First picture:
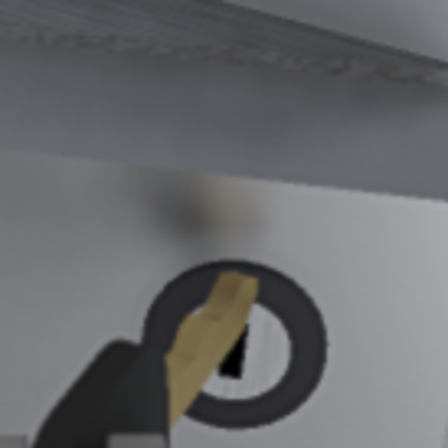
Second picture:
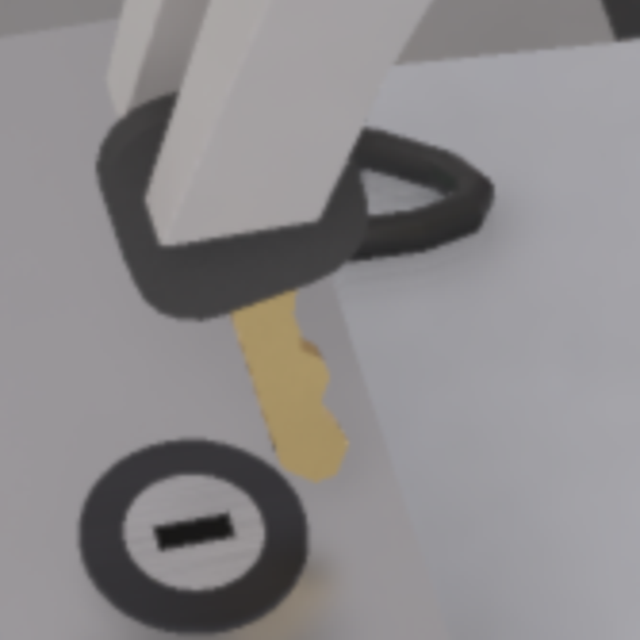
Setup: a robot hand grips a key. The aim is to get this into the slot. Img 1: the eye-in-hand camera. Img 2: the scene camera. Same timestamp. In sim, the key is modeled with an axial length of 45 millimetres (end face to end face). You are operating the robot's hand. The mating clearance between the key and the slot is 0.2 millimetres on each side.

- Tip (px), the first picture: x=244, y=283
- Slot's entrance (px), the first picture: x=233, y=350
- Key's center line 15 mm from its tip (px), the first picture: x=185, y=362
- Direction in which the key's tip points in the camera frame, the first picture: [0.48, -0.61, 0.63]
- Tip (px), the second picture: x=322, y=470
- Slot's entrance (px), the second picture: x=194, y=532
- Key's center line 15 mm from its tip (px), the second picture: x=284, y=350
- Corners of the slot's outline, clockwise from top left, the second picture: x=151, y=526, x=229, y=512, x=236, y=537, x=159, y=552
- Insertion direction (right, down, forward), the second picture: [-0.15, 0.51, 0.84]
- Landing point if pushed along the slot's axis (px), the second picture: x=319, y=513
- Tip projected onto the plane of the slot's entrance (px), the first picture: x=249, y=256
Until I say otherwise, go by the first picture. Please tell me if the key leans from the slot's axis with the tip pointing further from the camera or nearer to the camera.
Nearer
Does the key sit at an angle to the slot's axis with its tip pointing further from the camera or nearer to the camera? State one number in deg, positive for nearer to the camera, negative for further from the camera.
13
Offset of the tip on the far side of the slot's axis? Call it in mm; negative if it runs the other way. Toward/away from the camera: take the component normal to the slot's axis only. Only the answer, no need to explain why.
-12
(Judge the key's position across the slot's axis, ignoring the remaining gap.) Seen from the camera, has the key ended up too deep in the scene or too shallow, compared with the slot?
Too shallow
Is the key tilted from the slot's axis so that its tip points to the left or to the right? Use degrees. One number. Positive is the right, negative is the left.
18
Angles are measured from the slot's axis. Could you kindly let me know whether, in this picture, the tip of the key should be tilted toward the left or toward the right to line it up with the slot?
The tip should be tilted toward the left.
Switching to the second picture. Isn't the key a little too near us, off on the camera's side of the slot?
No
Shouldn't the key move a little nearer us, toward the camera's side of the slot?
Yes
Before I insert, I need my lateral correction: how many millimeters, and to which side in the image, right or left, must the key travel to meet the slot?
12 mm, left
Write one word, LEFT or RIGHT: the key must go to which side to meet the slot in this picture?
LEFT
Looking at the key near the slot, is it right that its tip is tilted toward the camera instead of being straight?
Yes
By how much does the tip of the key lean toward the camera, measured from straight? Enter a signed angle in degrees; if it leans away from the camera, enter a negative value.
14°
